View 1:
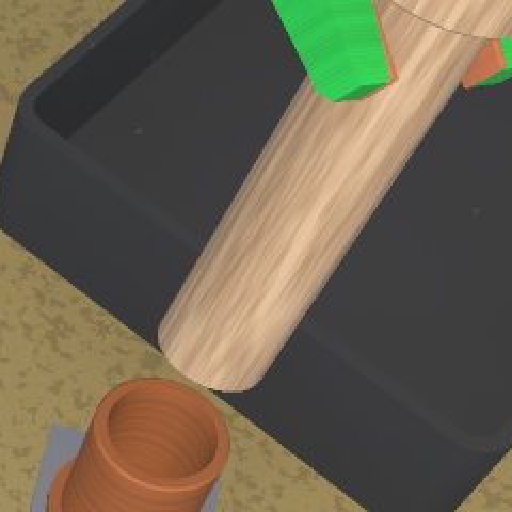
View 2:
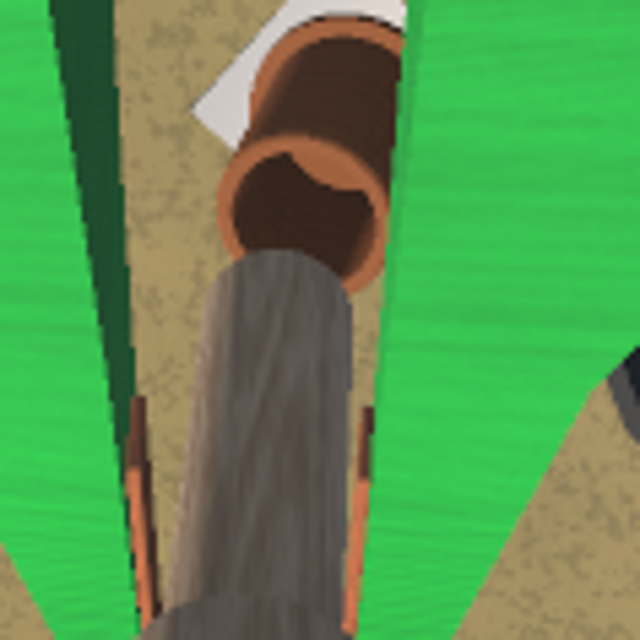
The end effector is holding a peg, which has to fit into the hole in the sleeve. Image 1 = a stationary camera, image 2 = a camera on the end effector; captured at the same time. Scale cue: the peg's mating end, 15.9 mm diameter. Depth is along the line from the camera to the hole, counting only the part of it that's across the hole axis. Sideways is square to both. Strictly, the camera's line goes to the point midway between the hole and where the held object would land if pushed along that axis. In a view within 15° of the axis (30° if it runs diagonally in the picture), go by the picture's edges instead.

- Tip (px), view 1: [211, 349]
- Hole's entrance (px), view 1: [162, 432]
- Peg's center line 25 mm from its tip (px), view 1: [290, 223]
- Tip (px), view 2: [277, 319]
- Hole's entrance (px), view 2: [303, 221]
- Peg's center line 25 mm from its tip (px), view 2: [267, 447]
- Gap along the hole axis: 20.3 mm
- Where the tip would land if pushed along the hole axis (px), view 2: [321, 222]
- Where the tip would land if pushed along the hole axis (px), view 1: [173, 426]
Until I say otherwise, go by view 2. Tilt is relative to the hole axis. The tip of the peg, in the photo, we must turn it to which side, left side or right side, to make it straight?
right
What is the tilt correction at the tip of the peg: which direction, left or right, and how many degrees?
Right, 10°
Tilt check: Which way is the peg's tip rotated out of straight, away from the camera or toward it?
The tip is rotated 7° away from the camera.
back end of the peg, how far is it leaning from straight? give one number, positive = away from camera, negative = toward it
-7°
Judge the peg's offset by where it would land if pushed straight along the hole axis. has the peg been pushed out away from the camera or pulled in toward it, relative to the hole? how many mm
pulled in toward the camera, 1.0 mm
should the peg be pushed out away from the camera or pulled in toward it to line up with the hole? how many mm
pushed out away from the camera, 1.0 mm
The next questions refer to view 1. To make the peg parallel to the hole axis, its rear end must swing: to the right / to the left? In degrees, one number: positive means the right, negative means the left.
-5
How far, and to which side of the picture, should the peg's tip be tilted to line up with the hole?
5° to the right
